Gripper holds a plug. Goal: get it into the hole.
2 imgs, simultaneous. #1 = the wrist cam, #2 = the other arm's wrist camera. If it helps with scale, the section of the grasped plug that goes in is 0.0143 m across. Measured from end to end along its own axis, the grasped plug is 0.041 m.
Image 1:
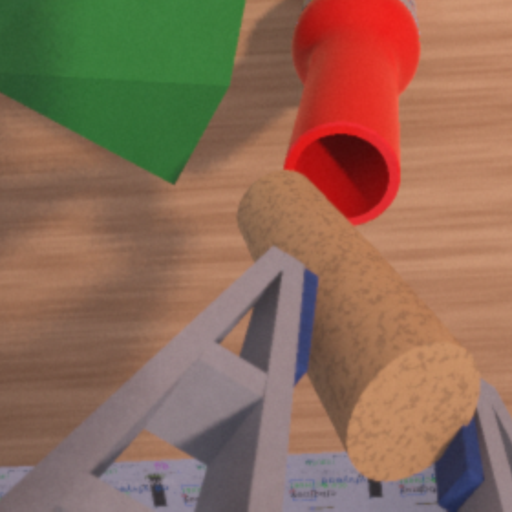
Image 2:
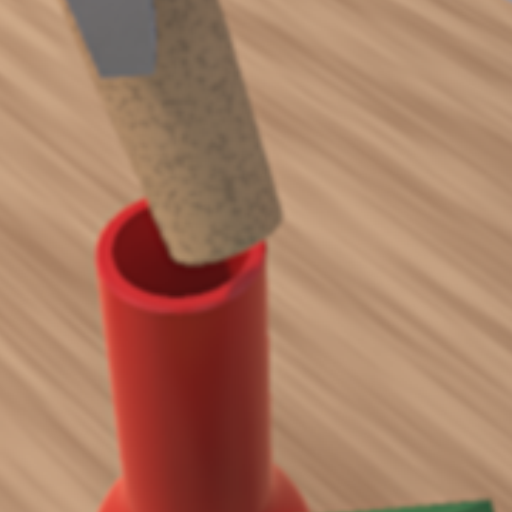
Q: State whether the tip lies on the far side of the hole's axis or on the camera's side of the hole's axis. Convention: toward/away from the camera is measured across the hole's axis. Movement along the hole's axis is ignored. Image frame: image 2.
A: camera's side
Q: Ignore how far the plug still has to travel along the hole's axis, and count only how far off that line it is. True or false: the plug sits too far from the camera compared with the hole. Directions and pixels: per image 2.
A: False
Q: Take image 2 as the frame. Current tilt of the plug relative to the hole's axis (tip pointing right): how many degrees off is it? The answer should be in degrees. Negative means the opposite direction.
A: 16
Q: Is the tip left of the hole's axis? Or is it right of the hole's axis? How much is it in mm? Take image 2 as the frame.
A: 5 mm right
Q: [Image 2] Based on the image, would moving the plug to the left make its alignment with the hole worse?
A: No
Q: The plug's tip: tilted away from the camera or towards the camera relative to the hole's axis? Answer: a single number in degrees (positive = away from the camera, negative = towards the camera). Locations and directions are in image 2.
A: -23
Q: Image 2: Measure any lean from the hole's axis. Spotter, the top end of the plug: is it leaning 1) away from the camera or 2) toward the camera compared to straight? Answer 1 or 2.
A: 1
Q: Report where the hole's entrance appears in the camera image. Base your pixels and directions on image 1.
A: (341, 176)
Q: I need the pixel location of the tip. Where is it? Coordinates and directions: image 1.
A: (276, 208)
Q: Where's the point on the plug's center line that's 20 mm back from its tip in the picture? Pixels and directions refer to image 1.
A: (331, 287)
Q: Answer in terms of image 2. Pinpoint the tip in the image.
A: (227, 232)
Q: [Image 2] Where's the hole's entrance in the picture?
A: (181, 246)
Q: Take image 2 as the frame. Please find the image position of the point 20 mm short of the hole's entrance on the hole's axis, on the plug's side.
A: (170, 108)
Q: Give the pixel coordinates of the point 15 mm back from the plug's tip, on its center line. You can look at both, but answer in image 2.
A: (177, 101)
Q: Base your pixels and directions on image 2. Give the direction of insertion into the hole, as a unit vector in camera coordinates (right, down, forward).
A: [-0.01, 0.74, 0.68]
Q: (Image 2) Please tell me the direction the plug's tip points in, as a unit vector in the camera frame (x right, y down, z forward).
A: [0.31, 0.89, 0.35]
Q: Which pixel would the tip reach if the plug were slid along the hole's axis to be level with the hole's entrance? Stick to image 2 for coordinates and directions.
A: (230, 294)
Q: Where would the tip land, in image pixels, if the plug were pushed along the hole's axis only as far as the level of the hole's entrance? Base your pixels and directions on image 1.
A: (285, 175)
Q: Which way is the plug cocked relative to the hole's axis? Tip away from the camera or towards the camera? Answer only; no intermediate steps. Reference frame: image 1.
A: away
